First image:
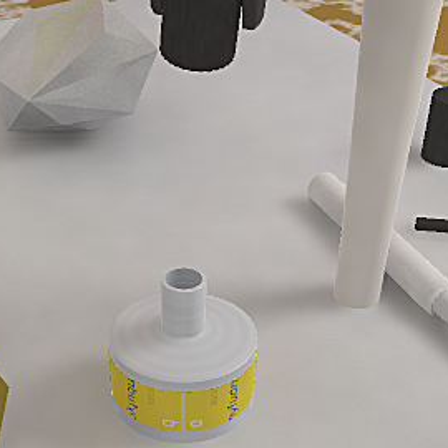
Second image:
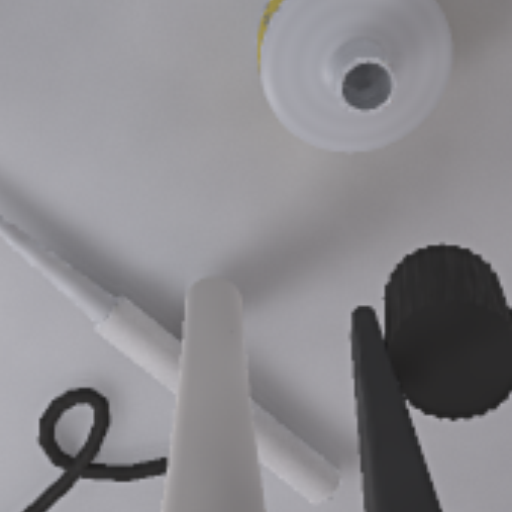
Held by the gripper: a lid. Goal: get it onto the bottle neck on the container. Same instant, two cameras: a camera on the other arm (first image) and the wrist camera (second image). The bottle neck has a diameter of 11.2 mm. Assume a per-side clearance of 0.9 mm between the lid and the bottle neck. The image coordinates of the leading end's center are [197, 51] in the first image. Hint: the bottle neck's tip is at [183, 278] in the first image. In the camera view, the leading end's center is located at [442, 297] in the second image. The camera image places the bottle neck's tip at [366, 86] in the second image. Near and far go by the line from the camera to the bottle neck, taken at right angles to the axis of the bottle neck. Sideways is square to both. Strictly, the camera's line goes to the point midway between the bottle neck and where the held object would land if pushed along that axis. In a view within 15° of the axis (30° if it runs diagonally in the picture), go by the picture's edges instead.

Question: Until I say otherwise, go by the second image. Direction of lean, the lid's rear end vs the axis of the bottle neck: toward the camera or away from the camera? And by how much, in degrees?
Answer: Toward, 10°
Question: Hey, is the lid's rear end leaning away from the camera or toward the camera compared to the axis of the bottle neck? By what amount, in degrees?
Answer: Toward, 10°
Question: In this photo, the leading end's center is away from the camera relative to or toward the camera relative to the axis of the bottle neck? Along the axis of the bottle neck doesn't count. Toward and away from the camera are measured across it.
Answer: Away
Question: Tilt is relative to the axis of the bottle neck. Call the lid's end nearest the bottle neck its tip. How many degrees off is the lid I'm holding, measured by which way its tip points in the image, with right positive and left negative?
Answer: 4°
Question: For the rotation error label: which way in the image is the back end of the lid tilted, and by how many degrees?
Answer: Left, 4°
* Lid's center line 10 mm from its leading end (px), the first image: [201, 9]
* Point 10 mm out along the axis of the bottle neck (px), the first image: [184, 243]
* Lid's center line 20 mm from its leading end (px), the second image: [451, 348]
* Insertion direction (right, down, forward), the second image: [0.09, -0.42, 0.90]
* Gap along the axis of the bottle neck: 48.2 mm
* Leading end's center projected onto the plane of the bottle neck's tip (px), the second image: [392, 183]
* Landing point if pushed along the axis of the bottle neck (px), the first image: [193, 235]
